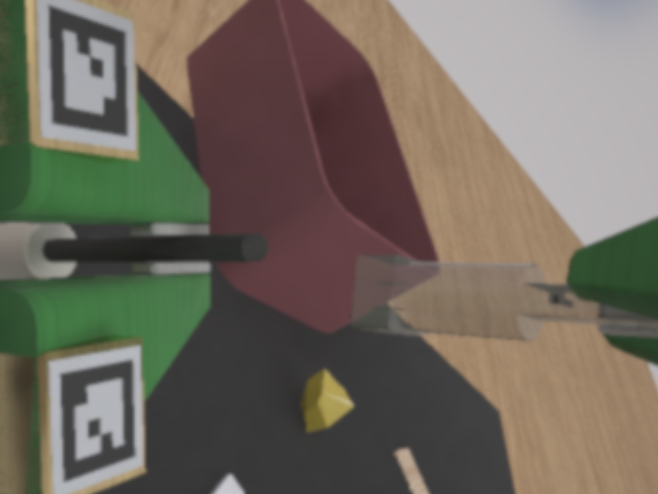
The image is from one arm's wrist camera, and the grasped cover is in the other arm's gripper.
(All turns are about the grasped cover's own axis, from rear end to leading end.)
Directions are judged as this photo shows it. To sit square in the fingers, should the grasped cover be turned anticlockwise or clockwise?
Clockwise
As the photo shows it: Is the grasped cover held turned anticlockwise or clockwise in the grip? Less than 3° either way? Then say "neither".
Anticlockwise
